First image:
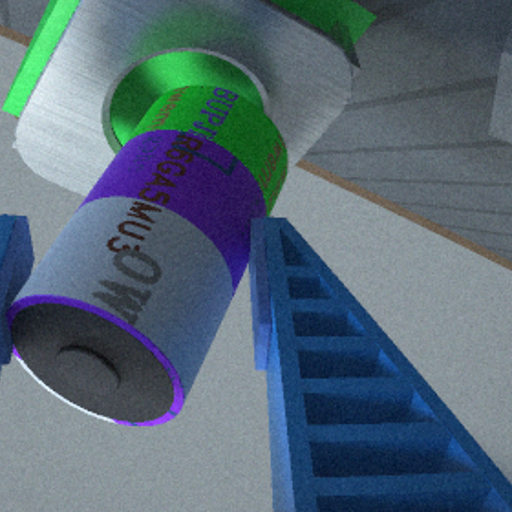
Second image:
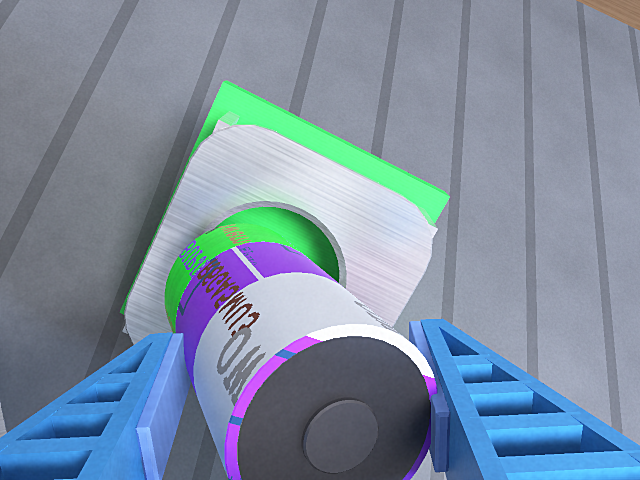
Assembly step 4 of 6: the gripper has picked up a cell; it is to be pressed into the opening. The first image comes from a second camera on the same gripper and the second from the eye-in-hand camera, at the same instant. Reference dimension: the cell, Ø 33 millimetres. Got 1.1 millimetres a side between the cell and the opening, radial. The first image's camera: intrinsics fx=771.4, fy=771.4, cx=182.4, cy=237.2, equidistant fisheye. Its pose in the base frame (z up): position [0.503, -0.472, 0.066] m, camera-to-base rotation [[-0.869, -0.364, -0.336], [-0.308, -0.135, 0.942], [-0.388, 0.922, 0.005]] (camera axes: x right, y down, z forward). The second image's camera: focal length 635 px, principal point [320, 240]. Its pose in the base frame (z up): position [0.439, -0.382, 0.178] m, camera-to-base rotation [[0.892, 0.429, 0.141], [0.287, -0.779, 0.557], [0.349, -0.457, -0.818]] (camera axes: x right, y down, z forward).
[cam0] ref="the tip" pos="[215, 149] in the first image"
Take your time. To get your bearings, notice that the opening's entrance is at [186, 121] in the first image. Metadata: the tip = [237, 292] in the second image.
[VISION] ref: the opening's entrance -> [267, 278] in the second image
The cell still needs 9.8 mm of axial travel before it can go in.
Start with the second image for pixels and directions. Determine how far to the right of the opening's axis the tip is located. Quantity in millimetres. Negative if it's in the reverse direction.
-6
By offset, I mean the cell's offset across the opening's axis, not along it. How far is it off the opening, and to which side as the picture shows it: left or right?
6 mm to the left
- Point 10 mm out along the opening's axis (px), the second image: [264, 293]
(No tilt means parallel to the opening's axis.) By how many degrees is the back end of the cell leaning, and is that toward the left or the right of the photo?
19°, toward the right.
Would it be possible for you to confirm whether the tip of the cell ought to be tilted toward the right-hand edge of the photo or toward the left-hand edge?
It ought to be tilted toward the right-hand edge.
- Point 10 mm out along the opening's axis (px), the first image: [186, 148]
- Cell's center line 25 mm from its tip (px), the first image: [171, 224]
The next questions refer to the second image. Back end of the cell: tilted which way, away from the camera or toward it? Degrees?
Toward the camera, 7°
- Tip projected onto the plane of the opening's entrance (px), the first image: [214, 122]
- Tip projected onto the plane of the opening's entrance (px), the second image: [242, 278]
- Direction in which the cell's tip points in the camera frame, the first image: [0.36, -0.66, 0.66]
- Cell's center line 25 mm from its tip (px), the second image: [268, 335]
